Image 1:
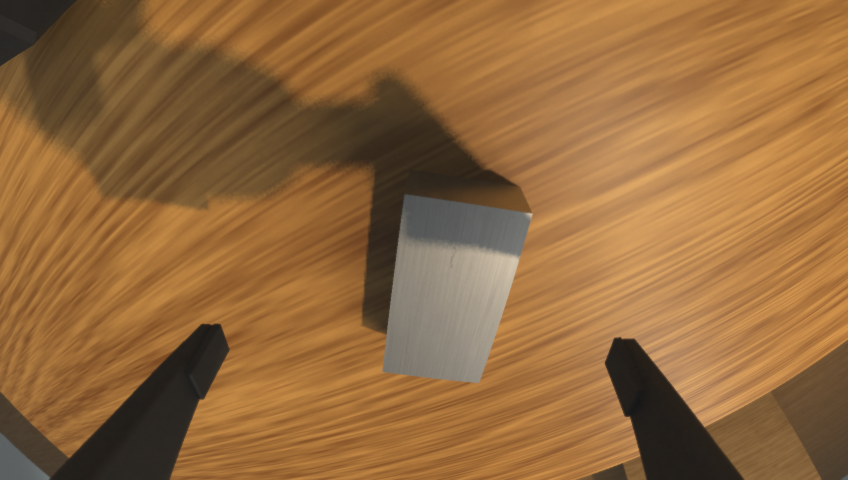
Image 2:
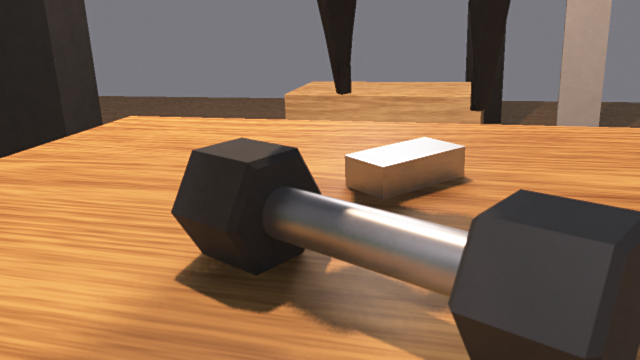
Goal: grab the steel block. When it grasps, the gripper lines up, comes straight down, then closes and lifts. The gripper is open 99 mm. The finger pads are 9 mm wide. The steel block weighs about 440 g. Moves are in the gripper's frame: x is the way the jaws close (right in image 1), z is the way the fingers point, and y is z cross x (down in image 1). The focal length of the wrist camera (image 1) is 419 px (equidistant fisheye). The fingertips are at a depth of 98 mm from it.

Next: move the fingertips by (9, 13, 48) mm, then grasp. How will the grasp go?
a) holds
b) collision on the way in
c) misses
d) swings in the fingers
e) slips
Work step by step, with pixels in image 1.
Open fingertips: (309, 276) and (581, 283)
Their height above the table: 8 mm
Way in: clear.
The fingers overlap it by 12 mm from their tips.
Width at the pads: 38 mm
Once gripped, the pads press on it about 5° from head-on.
Weight: about 440 g
Center of mass: (447, 286), 1 mm horizontally from the middle of where it's gripped
The pads can hold that.
Answer: a

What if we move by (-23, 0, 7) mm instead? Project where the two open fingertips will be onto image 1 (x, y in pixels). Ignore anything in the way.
(169, 311) and (516, 332)

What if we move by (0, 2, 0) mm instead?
(227, 341) and (606, 355)

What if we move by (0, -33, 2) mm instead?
(196, 221) and (642, 232)

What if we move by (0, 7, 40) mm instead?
(276, 273) and (567, 282)

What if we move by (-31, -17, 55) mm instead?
(205, 193) and (477, 196)

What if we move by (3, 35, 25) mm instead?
(287, 364) and (568, 372)
